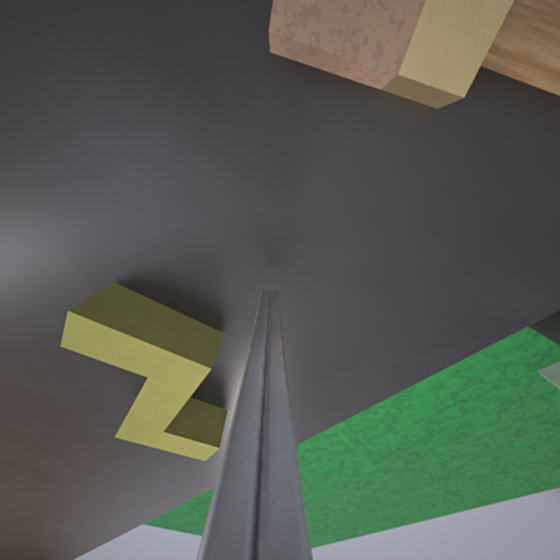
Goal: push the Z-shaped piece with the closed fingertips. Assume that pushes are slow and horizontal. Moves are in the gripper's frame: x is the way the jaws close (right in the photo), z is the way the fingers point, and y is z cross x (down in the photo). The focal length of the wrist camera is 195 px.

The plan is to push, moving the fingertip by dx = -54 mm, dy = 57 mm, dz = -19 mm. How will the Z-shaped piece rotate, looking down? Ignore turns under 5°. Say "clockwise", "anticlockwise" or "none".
none

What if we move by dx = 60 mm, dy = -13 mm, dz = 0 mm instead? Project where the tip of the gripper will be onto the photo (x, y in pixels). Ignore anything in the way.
(402, 283)

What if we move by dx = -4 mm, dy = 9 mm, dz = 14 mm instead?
(265, 289)

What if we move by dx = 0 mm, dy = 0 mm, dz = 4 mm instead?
(270, 292)
